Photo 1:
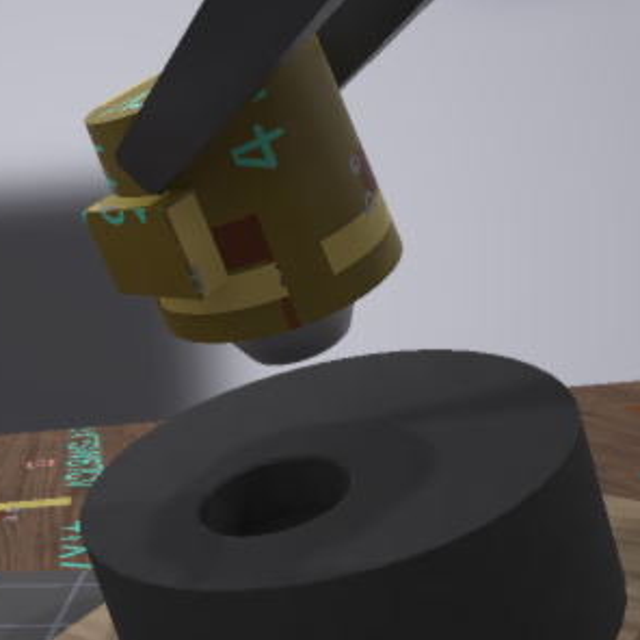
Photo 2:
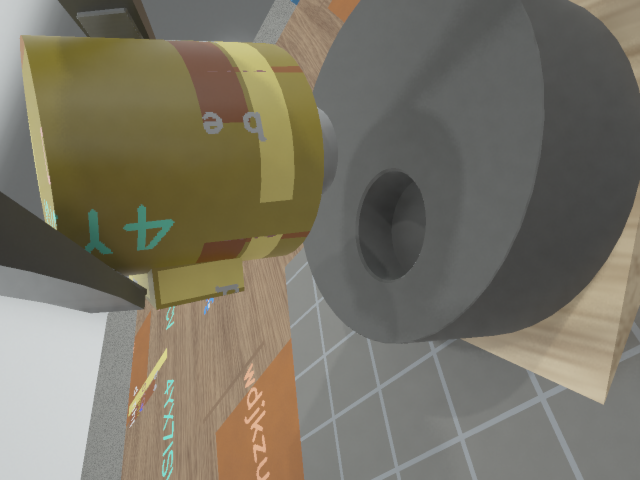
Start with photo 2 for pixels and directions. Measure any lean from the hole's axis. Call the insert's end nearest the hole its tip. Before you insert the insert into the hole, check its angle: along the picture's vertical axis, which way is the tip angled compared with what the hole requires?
Up
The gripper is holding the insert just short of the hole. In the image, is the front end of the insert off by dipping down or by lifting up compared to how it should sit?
up
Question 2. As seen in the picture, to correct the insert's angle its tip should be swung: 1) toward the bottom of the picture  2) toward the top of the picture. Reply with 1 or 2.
1
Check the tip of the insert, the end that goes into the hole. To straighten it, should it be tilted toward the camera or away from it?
Toward the camera
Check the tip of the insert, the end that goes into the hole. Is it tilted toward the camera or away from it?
Away from it
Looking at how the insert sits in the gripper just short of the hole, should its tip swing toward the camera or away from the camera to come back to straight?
Its tip should swing 4.9° toward the camera.
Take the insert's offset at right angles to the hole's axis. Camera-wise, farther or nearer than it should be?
Nearer
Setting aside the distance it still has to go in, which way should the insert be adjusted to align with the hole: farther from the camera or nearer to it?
Farther
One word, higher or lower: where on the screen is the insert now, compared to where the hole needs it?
higher
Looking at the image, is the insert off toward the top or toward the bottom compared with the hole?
It's off toward the top of the image.
